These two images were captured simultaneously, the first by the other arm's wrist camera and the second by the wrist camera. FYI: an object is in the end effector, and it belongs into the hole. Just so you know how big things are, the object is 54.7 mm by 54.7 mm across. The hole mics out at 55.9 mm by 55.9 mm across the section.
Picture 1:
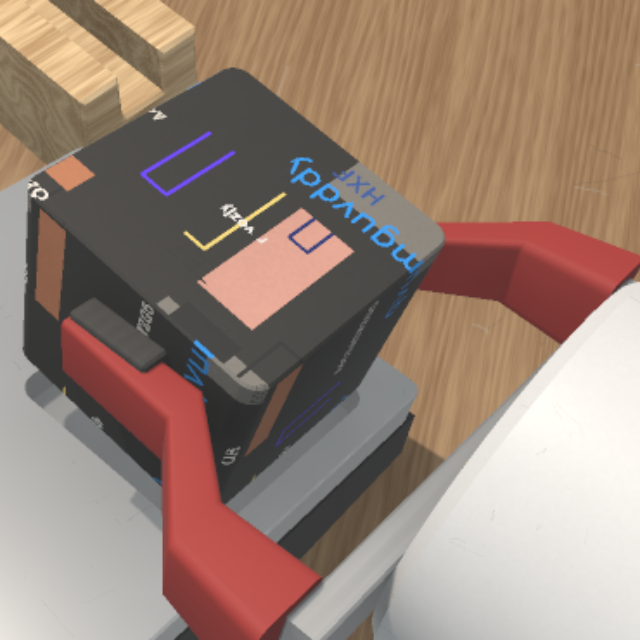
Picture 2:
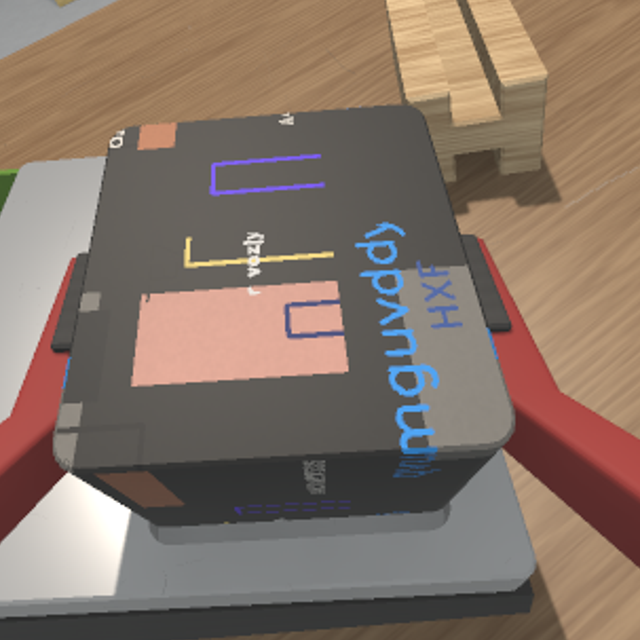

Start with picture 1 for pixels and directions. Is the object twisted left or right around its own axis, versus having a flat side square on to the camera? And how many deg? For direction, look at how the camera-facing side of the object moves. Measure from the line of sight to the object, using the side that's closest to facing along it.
left, 29°
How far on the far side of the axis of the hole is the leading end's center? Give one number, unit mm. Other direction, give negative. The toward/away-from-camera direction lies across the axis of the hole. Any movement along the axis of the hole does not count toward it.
0.3
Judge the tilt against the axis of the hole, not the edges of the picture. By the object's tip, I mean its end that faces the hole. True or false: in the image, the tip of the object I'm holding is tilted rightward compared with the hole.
False
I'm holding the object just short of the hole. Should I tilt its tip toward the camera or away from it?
Toward the camera.
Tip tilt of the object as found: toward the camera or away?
As found, the tip is tilted 4° away from the camera.
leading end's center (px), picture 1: (196,364)
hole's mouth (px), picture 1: (195,391)
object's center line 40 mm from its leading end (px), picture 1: (238,234)
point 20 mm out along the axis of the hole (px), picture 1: (204,330)
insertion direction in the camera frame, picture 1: [-0.09, 0.53, 0.84]
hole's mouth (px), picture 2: (290,384)
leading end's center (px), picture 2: (287,362)
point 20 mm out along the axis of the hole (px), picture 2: (284,337)
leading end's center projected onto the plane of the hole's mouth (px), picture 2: (289,381)
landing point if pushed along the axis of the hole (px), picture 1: (193,390)
